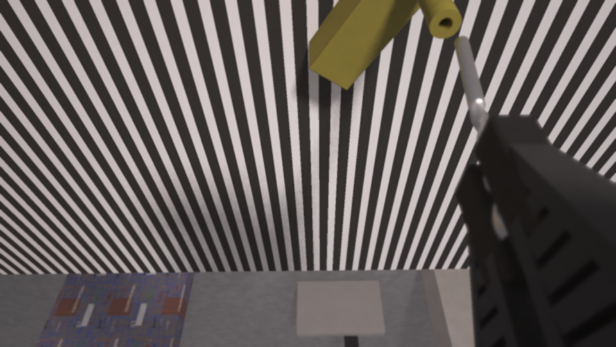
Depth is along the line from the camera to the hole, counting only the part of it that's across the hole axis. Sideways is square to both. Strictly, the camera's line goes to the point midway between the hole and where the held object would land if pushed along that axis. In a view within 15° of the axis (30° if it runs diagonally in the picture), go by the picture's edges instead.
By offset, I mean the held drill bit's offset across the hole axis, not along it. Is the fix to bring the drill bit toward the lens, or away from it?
Toward the lens, 3.3 mm.
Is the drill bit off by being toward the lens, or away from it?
Away from the lens, 3.3 mm.
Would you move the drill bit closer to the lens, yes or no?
Yes
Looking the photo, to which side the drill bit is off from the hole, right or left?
Right
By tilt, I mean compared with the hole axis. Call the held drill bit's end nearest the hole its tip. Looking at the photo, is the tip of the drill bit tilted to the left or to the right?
To the right.
